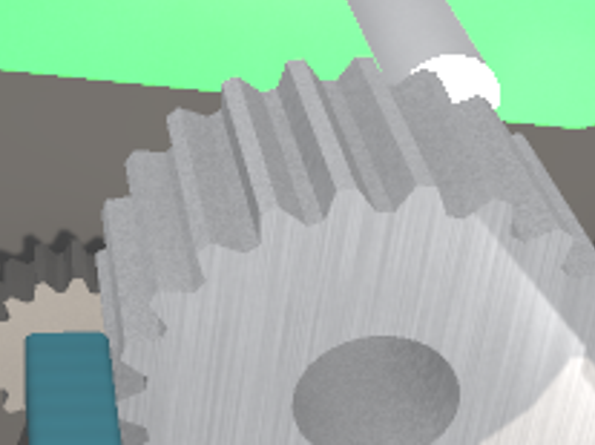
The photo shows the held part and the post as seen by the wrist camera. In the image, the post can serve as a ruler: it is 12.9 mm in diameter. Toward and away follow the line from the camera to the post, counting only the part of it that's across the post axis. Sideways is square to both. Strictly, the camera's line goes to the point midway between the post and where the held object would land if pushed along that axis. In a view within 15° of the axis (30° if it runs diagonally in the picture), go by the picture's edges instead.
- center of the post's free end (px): (449, 98)
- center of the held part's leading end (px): (322, 249)
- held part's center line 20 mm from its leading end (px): (374, 396)
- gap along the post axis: 3.07 cm
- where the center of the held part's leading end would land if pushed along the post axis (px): (271, 93)
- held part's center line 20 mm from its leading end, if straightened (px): (369, 390)

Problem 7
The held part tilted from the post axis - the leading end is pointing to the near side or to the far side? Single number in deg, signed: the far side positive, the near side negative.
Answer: -2.3

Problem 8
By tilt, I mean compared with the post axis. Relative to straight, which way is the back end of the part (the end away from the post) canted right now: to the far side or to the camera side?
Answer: Far side

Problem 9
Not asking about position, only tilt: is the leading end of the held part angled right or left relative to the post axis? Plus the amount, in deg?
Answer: left, 0.6 deg

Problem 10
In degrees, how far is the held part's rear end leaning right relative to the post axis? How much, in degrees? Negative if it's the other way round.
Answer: 0.6

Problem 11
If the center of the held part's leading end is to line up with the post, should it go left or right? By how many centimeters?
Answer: right, 2.07 cm

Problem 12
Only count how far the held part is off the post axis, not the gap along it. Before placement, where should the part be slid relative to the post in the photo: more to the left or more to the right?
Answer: It should be slid more to the right.

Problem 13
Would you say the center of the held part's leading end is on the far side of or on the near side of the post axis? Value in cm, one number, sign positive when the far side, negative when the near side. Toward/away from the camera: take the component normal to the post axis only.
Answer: -1.00

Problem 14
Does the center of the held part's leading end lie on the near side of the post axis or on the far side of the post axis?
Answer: near side
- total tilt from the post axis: 2.4 deg
